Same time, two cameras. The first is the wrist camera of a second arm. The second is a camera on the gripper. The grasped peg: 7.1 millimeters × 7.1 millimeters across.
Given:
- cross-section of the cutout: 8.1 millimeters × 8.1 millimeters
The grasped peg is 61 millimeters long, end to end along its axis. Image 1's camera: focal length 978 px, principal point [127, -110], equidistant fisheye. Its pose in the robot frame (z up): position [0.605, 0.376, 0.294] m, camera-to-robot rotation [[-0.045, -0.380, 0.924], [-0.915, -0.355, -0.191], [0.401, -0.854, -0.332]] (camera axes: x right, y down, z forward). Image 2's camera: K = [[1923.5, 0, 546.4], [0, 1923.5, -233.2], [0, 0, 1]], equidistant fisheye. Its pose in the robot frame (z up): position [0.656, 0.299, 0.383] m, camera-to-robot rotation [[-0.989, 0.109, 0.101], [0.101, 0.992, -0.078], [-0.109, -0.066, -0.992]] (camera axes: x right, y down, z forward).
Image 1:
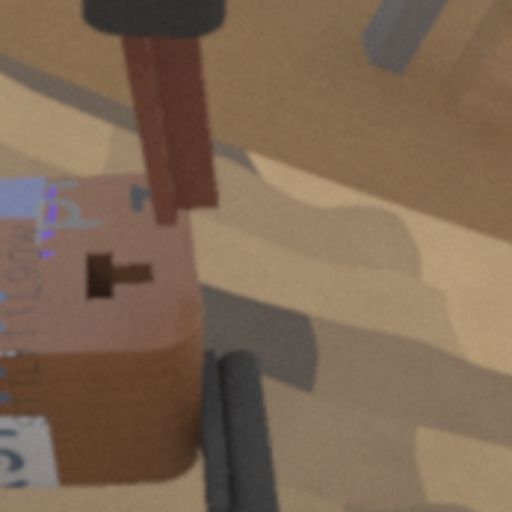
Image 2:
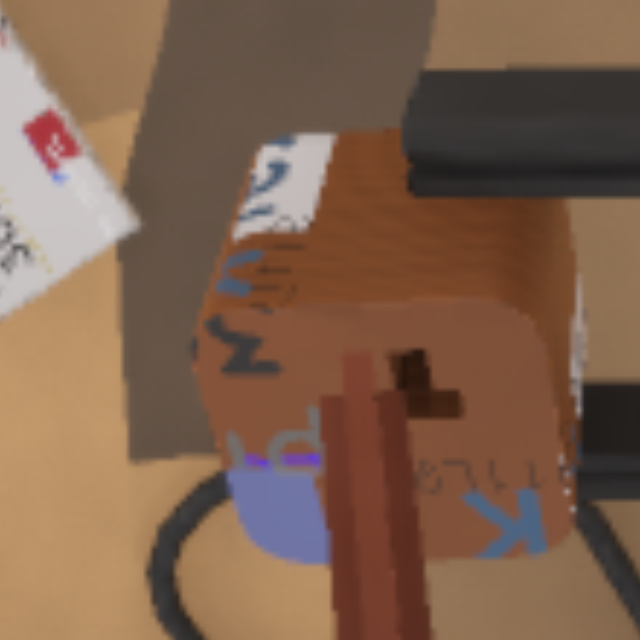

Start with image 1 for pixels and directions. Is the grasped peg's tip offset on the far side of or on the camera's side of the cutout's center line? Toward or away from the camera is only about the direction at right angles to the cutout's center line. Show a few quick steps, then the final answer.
Image 1: tip at [187, 201], cutout at [119, 274]
Image 2: tip at [360, 382], cutout at [413, 385]
Let g be the gap along the axis, d the offset away from image 1's camera, and s the offset to the right in image 1
s ≈ 8.4 mm
In image 1 it looks 8.0 mm out along the axis: 0.71 g + 0.7 d - 0.03 s = 8.0
In image 2 it looks -4.4 mm across the axis (right is positive): -0.97 d - 0.26 s = -4.4
Solving: g = 9.4 mm, d = 2.3 mm
Answer: Far side
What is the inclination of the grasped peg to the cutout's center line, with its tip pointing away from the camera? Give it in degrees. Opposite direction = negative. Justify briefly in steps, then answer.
Tip at [187, 201]
20 mm back along its center line: [169, 81]
If it were straight, that would be at [186, 58]
The difference has a component of 18.6 px towards the camera
At about 5.21 px/mm, that's 18.6 / 5.21 = 3.6 mm
Its tail end leans asin(3.6 / 20) = 10° that way, so its tip points away from the camera
Answer: +10
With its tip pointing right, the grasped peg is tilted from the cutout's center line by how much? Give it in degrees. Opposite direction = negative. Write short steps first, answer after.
Tip at [187, 201]
20 mm back along its center line: [169, 81]
If it were straight, that would be at [186, 58]
The difference has a component of 18.3 px left
At about 9.58 px/mm, that's 18.3 / 9.58 = 1.9 mm
Its tail end leans asin(1.9 / 20) = 5° that way, so its tip points right
Answer: +5
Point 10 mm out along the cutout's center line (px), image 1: [115, 213]
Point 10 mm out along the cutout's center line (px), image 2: [400, 460]
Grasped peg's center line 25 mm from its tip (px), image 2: [381, 616]
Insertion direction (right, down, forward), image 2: [0.05, -0.38, 0.93]
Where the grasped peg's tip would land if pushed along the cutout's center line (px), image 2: [374, 312]
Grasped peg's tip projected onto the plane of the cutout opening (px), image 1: [188, 259]
